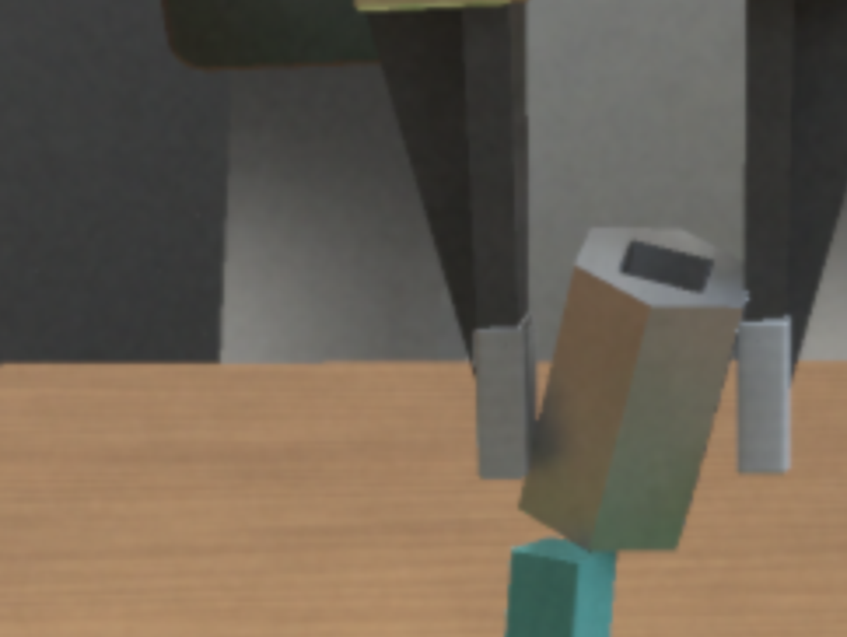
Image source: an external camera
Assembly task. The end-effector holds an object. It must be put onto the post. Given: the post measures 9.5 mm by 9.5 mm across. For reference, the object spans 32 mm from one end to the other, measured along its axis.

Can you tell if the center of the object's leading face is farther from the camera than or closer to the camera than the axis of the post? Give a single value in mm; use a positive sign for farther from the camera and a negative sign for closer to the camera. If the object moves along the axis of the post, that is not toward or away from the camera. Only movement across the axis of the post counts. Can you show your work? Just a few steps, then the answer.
Lower end at [604, 509], post at [564, 549]
Gap along the axis ≈ 3.6 mm
Pushed straight on, it lands at [601, 539]
Its miss has a component of 12.9 px farther from the camera
Scale that way ≈ 1.88 px/mm
Offset = 12.9 / 1.88 = 6.9 mm
=> 6.9
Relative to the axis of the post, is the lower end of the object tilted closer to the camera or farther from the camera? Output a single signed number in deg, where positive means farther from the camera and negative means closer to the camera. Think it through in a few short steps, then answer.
If it were straight, the object would be seen about 78° from end-on
It's seen about 62° from end-on
Its back end leans 78 - 62 = 16° closer to the camera, so its lower end points farther from the camera
=> 16
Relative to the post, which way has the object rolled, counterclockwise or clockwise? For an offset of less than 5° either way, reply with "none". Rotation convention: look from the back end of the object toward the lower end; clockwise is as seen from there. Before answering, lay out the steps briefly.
Across its lower end, its midline runs from [525, 489] to [683, 531]
Matched to the post, that would run from [537, 477] to [672, 543]
So it's rolled about 22° counterclockwise
=> Counterclockwise
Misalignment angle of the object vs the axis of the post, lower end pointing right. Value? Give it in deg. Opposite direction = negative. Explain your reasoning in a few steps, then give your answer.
Lower end at [604, 509]
30 mm back along its center line: [662, 280]
If it were straight, that would be at [625, 254]
The difference has a component of 38.3 px right
At about 8.86 px/mm, that's 38.3 / 8.86 = 4.3 mm
Its back end leans asin(4.3 / 30) = 8° that way, so its lower end points left
=> -8
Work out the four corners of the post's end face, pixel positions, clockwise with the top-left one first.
[508, 549], [549, 536], [620, 550], [579, 563]
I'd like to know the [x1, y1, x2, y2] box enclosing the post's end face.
[508, 536, 620, 563]
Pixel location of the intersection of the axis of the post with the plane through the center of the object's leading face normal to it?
[566, 519]
